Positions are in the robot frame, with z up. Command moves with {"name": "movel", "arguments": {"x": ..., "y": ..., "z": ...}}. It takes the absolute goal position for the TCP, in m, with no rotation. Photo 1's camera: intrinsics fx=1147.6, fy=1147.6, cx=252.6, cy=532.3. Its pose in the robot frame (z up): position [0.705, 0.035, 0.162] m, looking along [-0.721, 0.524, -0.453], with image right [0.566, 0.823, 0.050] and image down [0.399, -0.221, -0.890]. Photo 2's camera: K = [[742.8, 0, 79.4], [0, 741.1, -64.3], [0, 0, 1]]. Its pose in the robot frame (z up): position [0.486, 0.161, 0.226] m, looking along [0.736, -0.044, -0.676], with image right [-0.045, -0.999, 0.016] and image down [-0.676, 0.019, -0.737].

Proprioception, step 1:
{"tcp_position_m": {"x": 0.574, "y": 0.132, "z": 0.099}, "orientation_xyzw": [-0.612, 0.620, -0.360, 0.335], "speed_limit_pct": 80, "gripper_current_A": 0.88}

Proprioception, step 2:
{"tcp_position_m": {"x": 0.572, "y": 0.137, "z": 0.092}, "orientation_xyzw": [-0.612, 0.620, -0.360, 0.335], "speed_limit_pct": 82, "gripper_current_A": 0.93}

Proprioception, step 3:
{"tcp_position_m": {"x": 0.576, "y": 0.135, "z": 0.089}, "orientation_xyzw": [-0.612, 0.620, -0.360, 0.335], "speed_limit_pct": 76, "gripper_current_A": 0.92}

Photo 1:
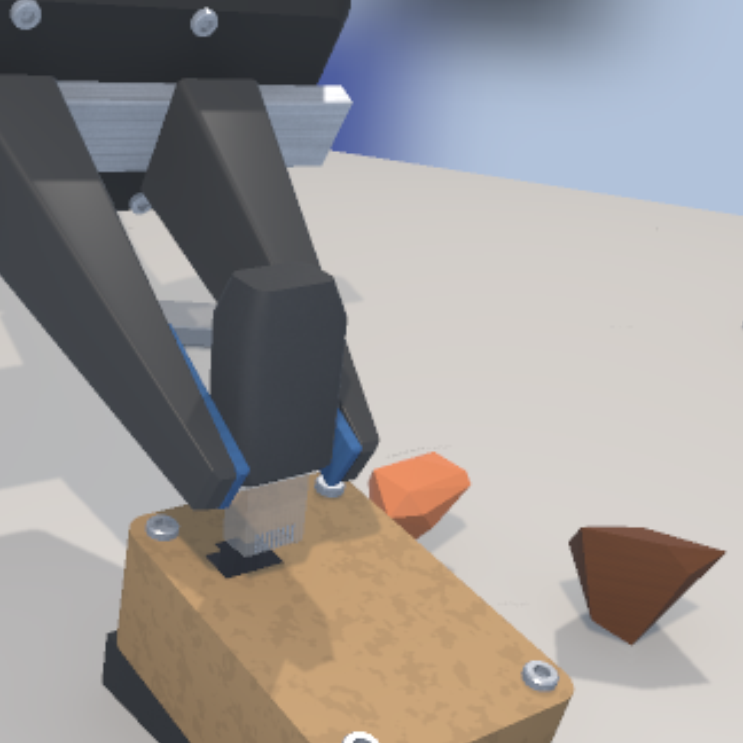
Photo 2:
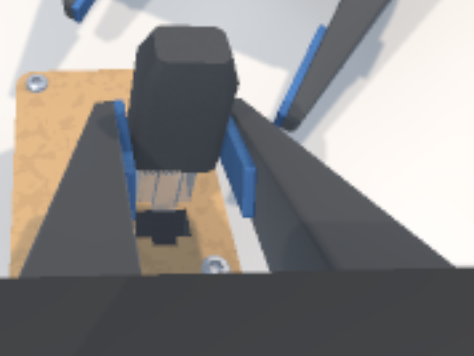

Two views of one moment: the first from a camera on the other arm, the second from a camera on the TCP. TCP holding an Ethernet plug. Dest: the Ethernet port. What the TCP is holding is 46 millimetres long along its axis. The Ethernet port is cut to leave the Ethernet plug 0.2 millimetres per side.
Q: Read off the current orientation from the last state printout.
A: [-0.612, 0.620, -0.360, 0.335]
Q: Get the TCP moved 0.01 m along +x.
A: {"name": "movel", "arguments": {"x": 0.586, "y": 0.135, "z": 0.089}}
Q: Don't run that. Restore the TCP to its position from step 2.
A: {"name": "movel", "arguments": {"x": 0.572, "y": 0.137, "z": 0.092}}
